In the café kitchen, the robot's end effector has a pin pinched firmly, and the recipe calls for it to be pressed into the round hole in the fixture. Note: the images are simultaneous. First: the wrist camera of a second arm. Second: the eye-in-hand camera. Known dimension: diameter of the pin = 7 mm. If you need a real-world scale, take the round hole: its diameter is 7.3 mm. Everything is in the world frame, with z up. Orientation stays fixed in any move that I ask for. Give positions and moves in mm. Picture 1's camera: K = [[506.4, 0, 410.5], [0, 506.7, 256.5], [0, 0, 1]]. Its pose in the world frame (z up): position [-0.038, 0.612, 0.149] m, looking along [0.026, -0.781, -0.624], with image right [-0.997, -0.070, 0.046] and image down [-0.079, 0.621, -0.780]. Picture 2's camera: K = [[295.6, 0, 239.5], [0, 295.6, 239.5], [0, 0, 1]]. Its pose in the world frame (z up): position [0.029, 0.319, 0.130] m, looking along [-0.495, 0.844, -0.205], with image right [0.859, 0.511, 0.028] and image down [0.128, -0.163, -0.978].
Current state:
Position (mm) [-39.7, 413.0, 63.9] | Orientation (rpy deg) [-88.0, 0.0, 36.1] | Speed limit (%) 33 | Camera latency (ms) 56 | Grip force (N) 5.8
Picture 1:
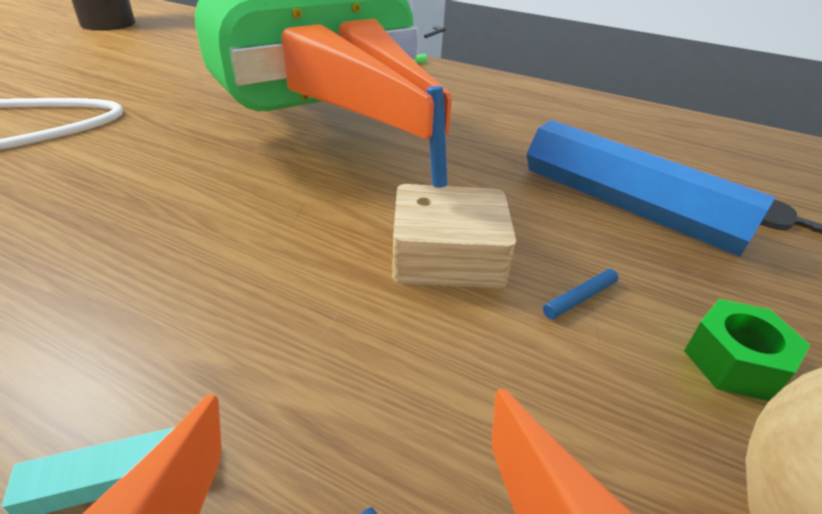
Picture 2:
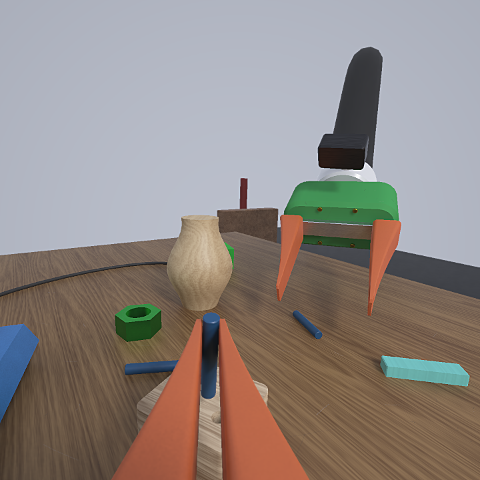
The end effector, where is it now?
[-39.7, 413.0, 63.9]
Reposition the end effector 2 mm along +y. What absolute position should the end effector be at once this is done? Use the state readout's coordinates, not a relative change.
[-39.7, 415.0, 63.9]
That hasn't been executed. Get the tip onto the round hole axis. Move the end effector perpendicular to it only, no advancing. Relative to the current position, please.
[6.4, -0.4, 0.0]
